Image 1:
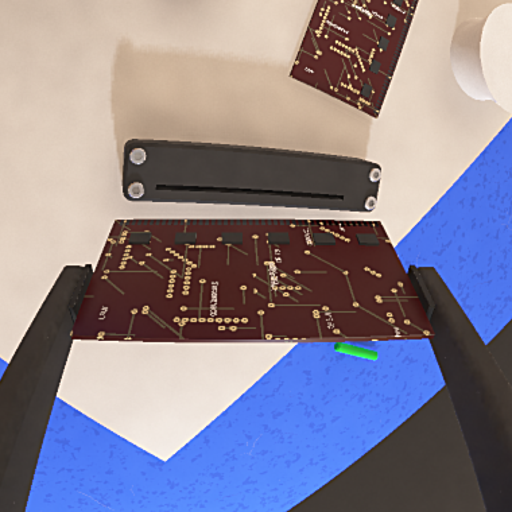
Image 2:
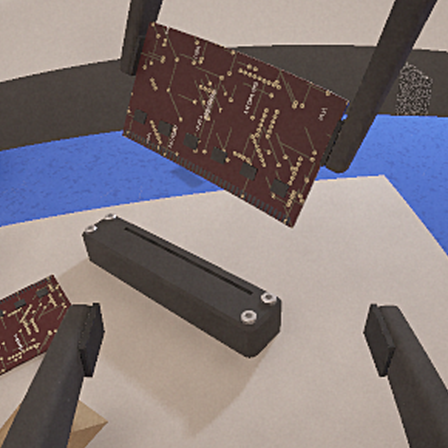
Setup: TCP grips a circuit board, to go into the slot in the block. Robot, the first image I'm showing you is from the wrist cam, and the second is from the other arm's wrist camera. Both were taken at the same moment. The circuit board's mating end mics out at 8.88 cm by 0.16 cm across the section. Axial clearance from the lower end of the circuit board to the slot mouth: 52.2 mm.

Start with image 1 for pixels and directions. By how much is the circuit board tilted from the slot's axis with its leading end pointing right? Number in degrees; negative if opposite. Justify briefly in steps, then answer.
Leading end at [249, 220]
50 mm back along its center line: [255, 329]
If it were straight, that would be at [312, 278]
The difference has a component of 49.3 px left
At about 4.08 px/mm, that's 49.3 / 4.08 = 12.1 mm
Its rear end leans asin(12.1 / 50) = 14° that way, so its leading end points right
Final answer: 14
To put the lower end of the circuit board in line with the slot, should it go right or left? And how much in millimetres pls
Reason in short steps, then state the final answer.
Leading end at [249, 220], slot at [256, 191]
Gap along the axis ≈ 52.2 mm
Pushed straight in, it lands at [214, 189]
Its miss has a component of 41.7 px left
Scale that way ≈ 2.2 px/mm
Offset = 41.7 / 2.2 = 19.0 mm
Final answer: Right, 19.0 mm
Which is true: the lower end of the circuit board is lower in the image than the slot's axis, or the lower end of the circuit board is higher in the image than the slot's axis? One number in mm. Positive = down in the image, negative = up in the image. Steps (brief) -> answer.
Leading end at [249, 220], slot at [256, 191]
Gap along the axis ≈ 52.2 mm
Pushed straight in, it lands at [214, 189]
Its miss has a component of 3.9 px up in the image
Scale that way ≈ 2.21 px/mm
Offset = 3.9 / 2.21 = 1.8 mm
Final answer: -1.8
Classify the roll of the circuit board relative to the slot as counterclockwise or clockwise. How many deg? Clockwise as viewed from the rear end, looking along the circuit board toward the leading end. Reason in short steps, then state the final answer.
Across its leading end, its midline runs from [121, 221] to [373, 222]
Matched to the slot, that would run from [120, 206] to [370, 236]
So it's rolled about 8° counterclockwise
Final answer: Counterclockwise, 8°
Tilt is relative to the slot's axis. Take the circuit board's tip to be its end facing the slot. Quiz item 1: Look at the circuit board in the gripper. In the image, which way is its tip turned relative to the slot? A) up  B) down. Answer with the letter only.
A
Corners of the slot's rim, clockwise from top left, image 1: [159, 184], [341, 195], [340, 199], [159, 189]
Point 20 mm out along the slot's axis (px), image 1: [271, 201]
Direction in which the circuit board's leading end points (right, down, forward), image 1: [0.01, -0.60, 0.80]
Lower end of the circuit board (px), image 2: [200, 176]
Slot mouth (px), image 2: [181, 257]
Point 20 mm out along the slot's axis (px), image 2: [176, 224]
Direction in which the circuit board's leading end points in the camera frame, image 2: [-0.28, 0.73, 0.63]
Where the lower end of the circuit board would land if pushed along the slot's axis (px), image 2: [210, 271]
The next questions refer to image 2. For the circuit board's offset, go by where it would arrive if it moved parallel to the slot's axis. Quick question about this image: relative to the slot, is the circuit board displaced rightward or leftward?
It's displaced rightward.
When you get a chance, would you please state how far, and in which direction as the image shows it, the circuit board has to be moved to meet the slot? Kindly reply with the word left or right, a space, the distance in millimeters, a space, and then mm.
left 13.0 mm
